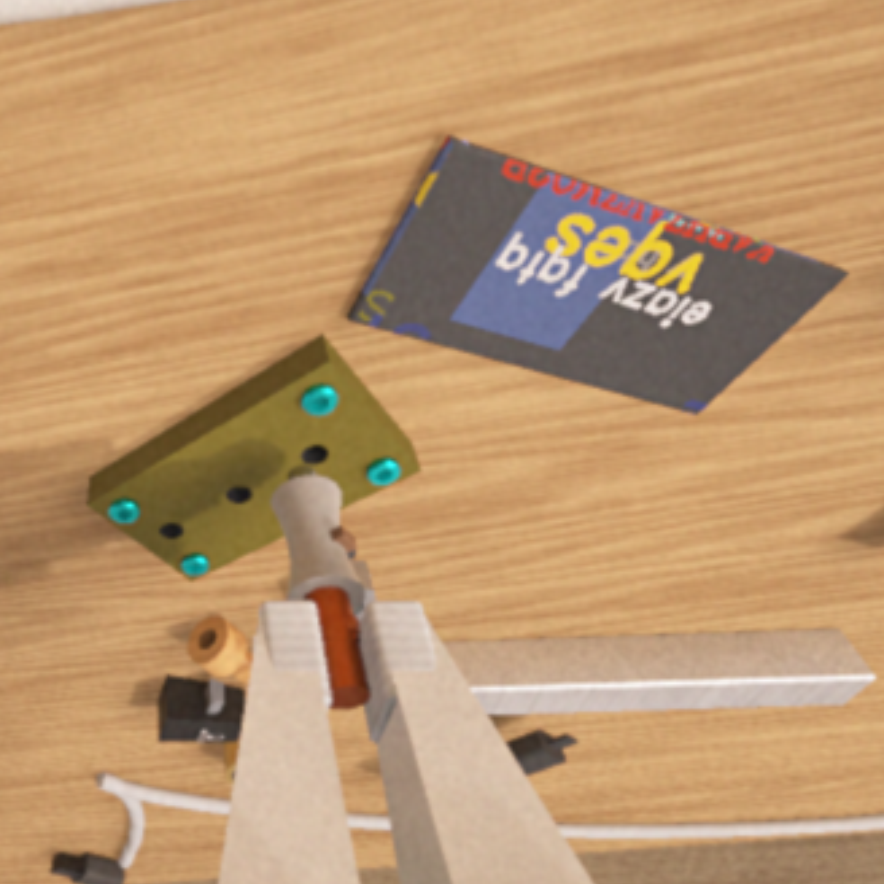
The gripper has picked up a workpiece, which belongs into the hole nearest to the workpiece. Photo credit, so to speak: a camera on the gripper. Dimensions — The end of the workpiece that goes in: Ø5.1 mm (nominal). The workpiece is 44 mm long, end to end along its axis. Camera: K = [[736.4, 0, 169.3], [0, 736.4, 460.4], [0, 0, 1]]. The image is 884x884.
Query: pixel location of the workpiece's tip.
x=300, y=474
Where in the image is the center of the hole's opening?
x=314, y=454
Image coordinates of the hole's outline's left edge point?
x=300, y=457
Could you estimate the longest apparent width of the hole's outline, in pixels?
29 px
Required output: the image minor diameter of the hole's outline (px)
20 px
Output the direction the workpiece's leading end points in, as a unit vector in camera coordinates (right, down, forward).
[-0.02, -0.71, 0.71]
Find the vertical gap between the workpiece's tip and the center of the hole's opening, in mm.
7 mm
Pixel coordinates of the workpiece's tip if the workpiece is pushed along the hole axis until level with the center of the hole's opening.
x=296, y=449
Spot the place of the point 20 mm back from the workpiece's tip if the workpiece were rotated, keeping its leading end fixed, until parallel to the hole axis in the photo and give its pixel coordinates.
x=316, y=562
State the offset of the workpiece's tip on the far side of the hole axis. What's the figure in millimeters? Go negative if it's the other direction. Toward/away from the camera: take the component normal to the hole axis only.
-2
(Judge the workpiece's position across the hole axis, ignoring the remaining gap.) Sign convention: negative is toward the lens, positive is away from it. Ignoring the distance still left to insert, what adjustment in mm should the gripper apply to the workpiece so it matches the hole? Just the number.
2
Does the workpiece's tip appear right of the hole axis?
No
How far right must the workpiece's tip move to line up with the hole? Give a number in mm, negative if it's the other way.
3
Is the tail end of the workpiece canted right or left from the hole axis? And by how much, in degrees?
Right, 1°
